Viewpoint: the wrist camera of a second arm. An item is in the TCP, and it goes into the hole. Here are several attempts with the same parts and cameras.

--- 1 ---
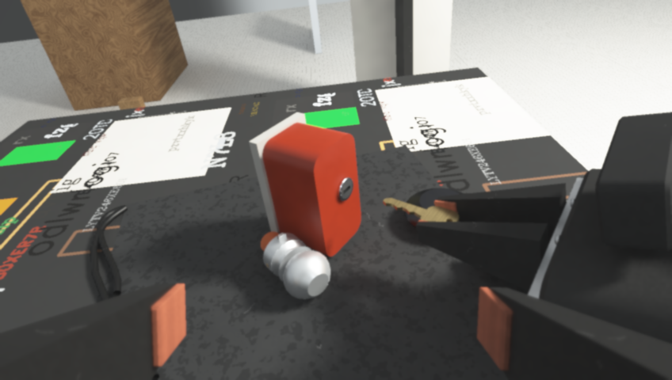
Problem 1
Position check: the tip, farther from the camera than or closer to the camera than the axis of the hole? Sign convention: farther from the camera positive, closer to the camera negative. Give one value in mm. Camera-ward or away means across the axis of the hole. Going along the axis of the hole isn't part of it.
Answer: -0.1

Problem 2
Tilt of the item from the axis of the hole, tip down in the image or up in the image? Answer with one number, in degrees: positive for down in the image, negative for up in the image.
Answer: -1

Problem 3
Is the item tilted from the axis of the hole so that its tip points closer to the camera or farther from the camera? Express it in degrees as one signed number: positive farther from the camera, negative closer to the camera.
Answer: 0
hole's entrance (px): (346, 189)
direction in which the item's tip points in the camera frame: [-0.81, -0.28, 0.52]
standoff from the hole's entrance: 30.9 mm

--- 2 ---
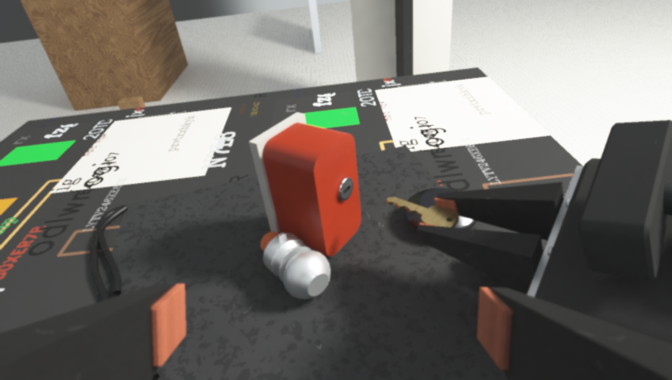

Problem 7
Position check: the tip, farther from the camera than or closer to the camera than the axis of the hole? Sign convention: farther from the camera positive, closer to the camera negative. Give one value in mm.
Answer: 8.5

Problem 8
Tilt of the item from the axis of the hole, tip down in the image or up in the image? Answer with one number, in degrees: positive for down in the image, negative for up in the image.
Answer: -2

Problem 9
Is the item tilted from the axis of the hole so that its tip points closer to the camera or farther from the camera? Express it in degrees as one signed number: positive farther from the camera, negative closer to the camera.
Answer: 3
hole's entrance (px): (346, 189)
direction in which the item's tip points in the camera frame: [-0.77, -0.29, 0.57]
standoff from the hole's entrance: 29.1 mm

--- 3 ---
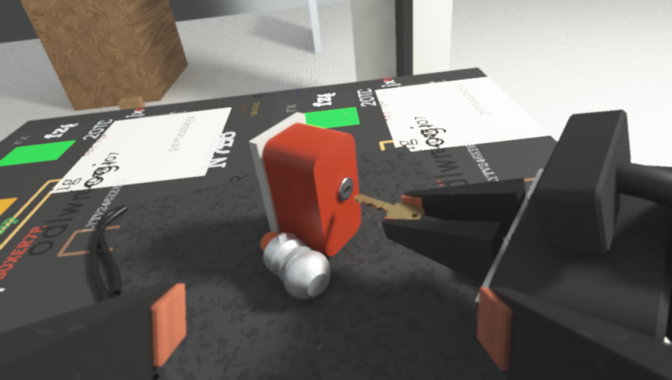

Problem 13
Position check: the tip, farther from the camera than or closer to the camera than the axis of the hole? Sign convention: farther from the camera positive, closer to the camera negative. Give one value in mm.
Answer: -4.4

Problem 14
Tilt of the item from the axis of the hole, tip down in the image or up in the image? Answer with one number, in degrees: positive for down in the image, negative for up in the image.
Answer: -1

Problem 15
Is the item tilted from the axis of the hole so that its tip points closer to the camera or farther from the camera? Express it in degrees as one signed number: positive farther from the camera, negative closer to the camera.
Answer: 3
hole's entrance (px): (346, 189)
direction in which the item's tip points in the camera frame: [-0.78, -0.26, 0.57]
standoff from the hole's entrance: 10.9 mm

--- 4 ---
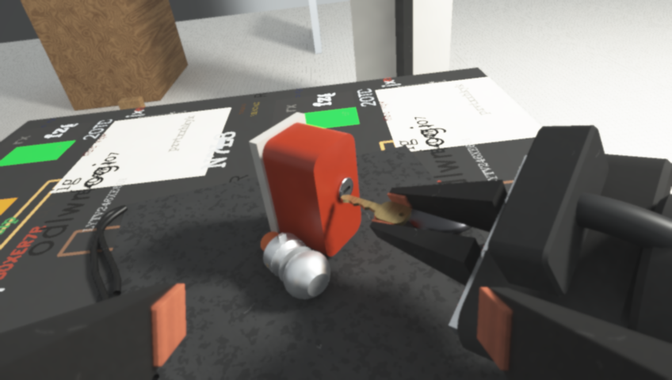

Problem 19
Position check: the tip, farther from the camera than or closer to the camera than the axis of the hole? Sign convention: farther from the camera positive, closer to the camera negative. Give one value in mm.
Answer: -8.0

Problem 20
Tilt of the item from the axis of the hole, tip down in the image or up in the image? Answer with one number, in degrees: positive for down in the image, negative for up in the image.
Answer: 1

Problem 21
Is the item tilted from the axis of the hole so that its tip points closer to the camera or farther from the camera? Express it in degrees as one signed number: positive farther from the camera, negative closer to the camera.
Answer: -1
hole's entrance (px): (346, 189)
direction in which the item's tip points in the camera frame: [-0.82, -0.25, 0.52]
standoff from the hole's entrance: 2.8 mm

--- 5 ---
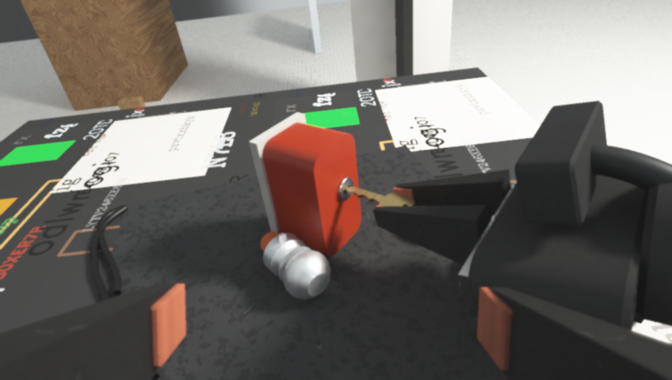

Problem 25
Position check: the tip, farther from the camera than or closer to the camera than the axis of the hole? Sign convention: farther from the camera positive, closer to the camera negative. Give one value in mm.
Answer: 0.0

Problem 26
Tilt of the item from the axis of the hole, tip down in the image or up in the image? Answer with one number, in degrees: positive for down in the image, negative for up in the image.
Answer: 0

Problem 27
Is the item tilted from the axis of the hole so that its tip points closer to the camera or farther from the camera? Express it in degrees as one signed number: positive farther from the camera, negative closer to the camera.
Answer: 0
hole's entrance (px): (346, 189)
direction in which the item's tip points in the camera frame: [-0.81, -0.26, 0.53]
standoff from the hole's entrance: 0.1 mm

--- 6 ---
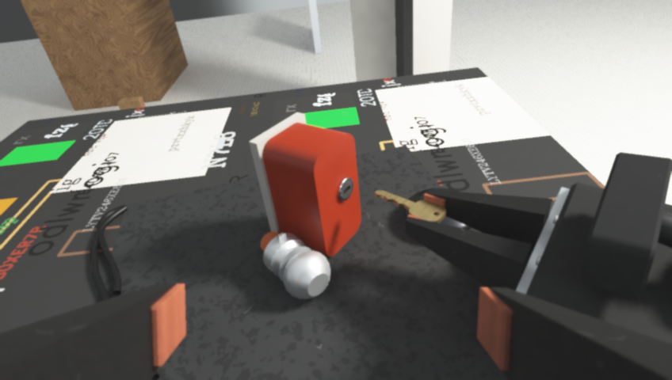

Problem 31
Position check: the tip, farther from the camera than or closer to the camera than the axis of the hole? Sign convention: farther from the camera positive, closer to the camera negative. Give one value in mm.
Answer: 4.8

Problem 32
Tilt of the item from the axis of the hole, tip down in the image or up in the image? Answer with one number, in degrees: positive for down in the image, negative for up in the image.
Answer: -4

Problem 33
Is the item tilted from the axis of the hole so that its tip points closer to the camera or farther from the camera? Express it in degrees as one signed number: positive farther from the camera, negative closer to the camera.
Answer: 1
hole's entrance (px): (346, 189)
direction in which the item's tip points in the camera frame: [-0.78, -0.31, 0.54]
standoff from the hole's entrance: 20.6 mm

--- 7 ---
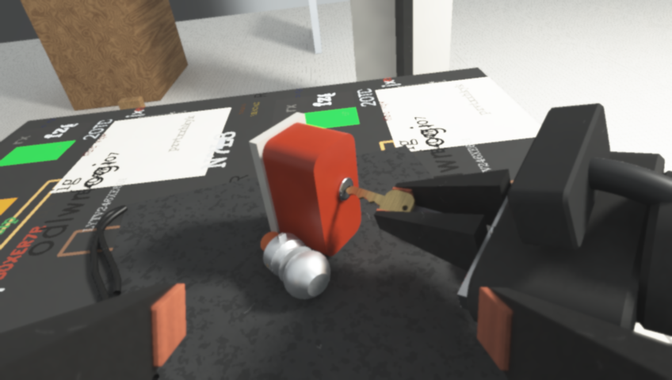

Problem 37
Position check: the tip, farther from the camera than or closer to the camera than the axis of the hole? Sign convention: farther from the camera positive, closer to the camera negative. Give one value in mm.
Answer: -1.9

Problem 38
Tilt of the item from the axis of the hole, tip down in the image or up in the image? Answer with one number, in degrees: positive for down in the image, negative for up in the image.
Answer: 0

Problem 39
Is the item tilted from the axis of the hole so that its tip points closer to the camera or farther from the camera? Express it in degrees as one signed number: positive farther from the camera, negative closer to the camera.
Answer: 0
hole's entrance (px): (346, 189)
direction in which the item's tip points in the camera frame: [-0.80, -0.26, 0.54]
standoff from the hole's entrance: 1.6 mm

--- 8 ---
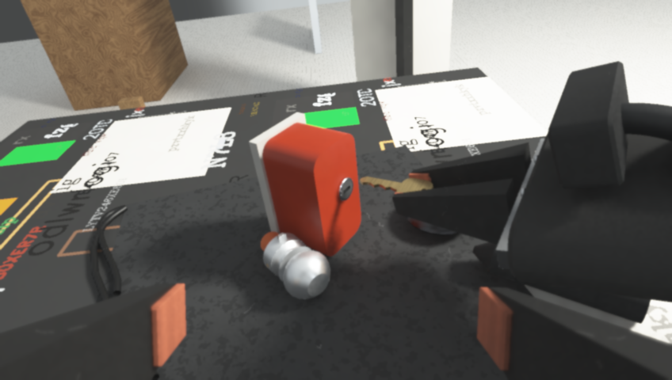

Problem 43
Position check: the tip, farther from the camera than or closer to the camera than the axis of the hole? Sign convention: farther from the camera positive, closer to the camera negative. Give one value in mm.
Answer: -2.3

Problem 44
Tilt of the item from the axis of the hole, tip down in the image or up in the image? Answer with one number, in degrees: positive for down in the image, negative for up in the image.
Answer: 5

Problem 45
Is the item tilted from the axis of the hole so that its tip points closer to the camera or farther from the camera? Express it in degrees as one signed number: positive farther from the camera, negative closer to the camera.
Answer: -1
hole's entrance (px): (346, 189)
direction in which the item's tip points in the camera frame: [-0.84, -0.18, 0.51]
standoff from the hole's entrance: 10.2 mm
